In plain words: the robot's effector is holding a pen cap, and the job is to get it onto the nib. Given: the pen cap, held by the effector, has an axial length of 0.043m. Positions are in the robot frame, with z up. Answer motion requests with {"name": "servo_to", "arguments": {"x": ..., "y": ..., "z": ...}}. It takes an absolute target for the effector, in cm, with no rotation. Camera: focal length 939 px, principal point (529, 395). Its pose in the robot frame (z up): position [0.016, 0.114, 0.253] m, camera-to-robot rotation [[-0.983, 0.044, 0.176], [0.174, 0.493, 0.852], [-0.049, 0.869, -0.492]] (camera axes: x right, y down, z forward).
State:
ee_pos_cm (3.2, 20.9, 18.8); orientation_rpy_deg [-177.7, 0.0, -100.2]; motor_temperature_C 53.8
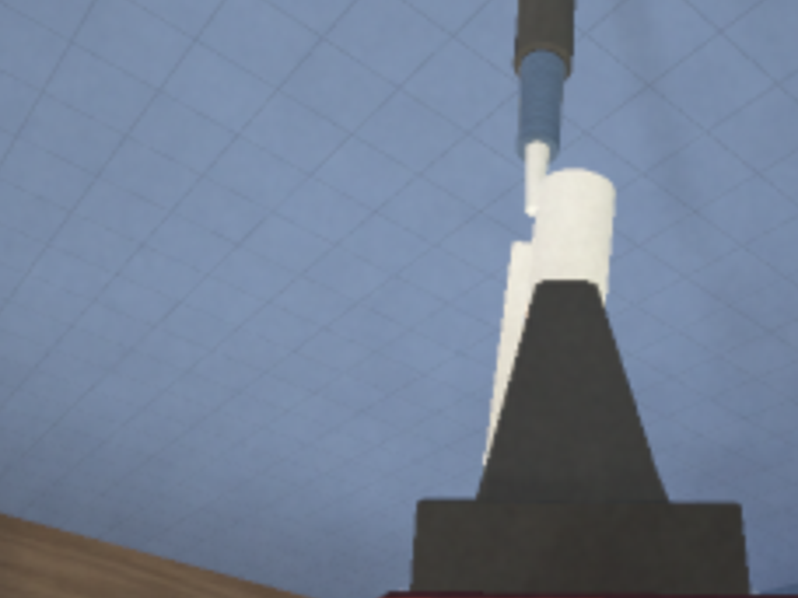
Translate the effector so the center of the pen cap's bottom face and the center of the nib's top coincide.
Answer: {"name": "servo_to", "arguments": {"x": 3.8, "y": 21.4, "z": 18.7}}
